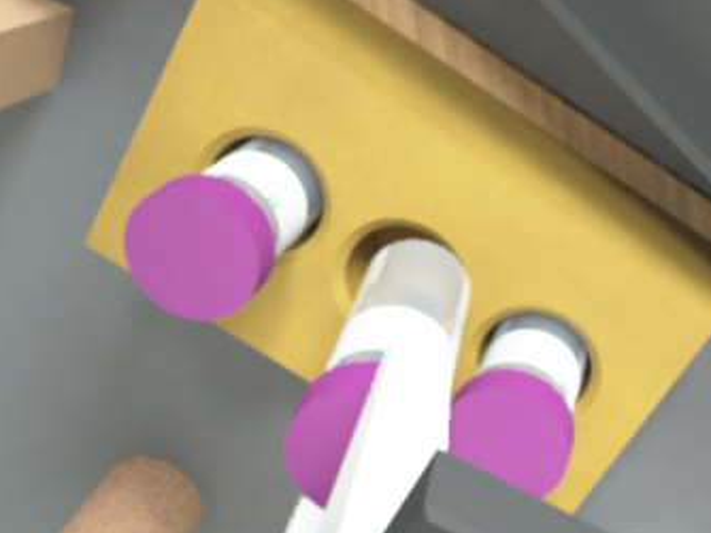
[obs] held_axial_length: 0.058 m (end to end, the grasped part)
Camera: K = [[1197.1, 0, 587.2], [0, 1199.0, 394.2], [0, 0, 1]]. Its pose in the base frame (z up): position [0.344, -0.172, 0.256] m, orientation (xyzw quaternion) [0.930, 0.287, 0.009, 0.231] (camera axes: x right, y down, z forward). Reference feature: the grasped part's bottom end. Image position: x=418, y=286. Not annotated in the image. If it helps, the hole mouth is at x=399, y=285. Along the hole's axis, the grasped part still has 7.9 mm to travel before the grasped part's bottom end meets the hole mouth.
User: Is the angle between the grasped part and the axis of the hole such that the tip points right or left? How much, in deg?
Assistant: 6° left
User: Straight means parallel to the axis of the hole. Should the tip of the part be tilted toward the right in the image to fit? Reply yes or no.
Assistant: yes
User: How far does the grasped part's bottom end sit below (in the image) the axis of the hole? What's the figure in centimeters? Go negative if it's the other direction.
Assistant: -0.32
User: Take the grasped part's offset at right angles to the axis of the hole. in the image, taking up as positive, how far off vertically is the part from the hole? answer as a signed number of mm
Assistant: +3.2 mm
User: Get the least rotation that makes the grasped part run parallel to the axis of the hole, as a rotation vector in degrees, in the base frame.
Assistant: [0, -7, 0]
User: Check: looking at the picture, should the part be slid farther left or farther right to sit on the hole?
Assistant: Farther left
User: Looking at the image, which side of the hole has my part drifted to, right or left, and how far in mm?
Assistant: Right, 5.8 mm
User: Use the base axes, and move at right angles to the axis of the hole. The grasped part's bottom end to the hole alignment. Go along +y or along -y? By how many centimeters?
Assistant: 0.58 cm -y
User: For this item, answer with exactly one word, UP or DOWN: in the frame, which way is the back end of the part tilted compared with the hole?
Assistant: DOWN
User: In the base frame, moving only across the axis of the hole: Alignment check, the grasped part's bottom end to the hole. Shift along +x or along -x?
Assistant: -x
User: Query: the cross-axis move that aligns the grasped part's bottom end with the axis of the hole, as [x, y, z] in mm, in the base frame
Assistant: [-3.1, -5.8, 0.0]
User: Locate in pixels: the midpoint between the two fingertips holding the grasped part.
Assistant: x=379, y=413
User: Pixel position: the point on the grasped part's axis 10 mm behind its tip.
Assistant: x=410, y=310
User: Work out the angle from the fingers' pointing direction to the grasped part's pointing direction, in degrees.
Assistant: 0
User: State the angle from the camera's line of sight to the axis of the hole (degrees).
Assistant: 26
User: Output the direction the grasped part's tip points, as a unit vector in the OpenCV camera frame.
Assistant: [0.01, -0.50, 0.87]
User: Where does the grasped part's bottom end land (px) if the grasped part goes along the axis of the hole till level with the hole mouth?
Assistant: x=428, y=271
